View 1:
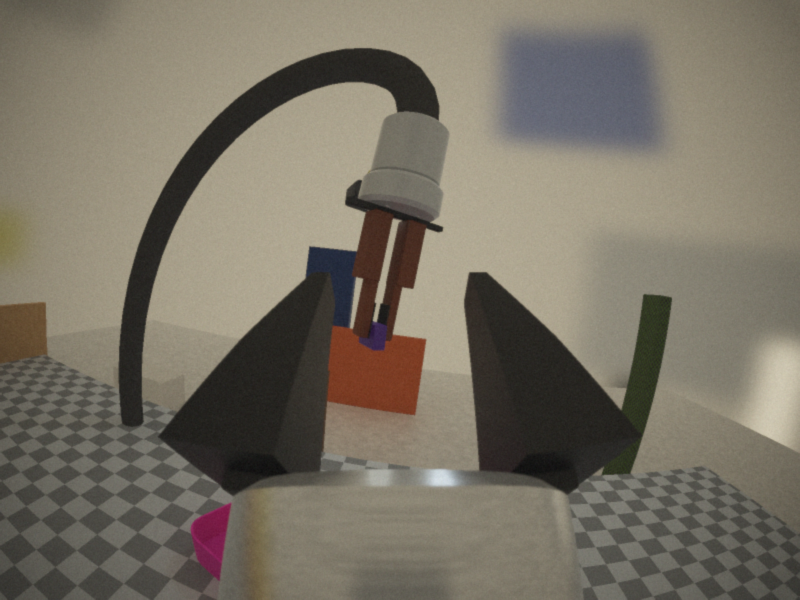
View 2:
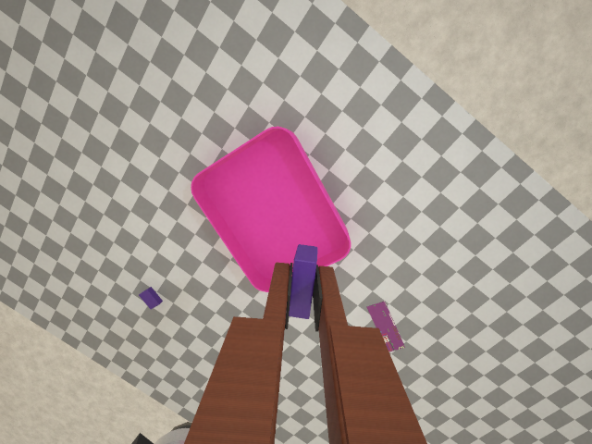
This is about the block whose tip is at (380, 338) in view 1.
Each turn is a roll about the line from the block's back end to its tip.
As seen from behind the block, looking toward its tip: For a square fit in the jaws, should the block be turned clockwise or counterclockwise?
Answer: counterclockwise
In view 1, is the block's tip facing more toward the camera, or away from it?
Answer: toward
